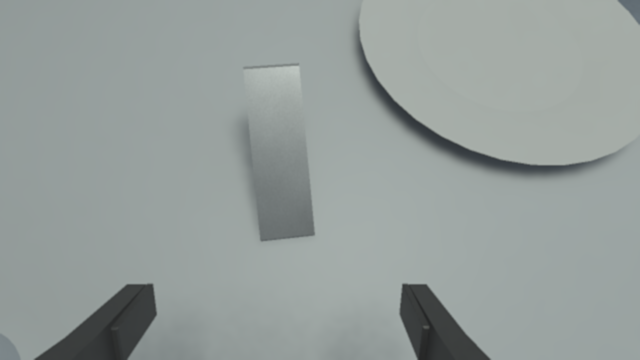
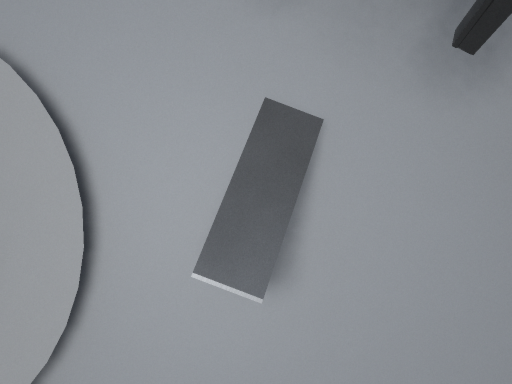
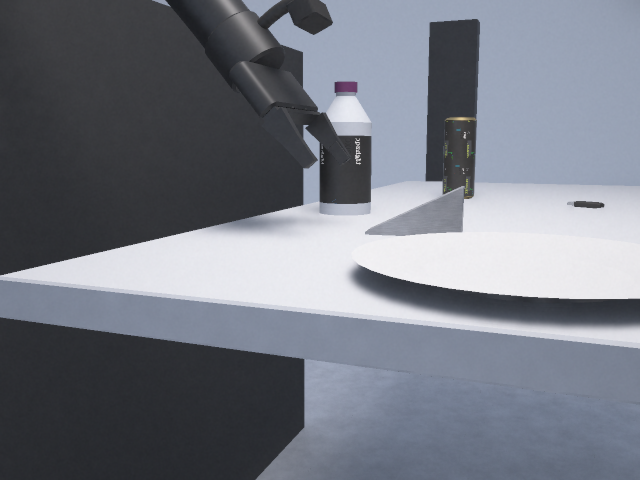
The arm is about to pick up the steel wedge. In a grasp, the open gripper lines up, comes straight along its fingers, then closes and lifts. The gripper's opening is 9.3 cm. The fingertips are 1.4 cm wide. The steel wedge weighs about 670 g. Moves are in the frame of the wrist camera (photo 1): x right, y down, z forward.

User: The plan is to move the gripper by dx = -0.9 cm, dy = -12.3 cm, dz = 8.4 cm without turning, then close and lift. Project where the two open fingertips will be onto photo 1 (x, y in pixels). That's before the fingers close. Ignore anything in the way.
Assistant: [206, 54] and [354, 58]

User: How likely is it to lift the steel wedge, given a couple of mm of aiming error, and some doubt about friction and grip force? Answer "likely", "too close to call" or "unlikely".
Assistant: too close to call
